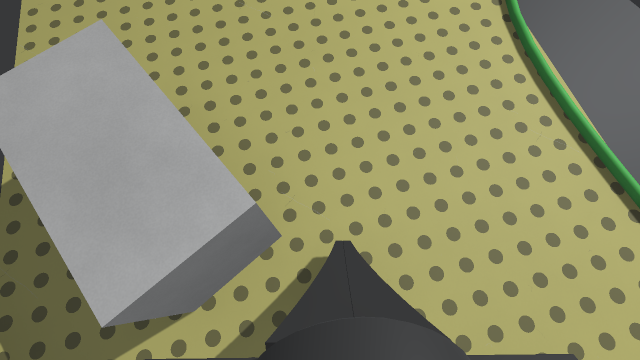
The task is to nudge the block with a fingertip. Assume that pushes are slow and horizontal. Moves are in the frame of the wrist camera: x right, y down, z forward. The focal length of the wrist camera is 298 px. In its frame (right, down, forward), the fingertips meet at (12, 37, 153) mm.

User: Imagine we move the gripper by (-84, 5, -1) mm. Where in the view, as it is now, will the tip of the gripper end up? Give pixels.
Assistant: (179, 260)

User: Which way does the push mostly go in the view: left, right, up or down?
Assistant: left

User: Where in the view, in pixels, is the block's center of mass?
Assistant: (151, 176)

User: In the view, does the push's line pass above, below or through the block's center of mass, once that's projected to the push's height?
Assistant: Below it

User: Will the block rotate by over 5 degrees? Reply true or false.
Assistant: true

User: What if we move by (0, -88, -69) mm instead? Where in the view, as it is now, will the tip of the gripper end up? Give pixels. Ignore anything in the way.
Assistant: (360, 1)
